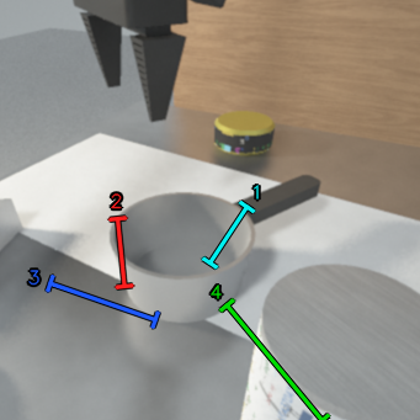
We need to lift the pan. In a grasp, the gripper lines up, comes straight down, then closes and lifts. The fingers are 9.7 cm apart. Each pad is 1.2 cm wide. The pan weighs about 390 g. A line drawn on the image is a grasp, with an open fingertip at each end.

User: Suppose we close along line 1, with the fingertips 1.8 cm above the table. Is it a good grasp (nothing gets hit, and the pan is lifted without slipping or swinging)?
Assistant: No.
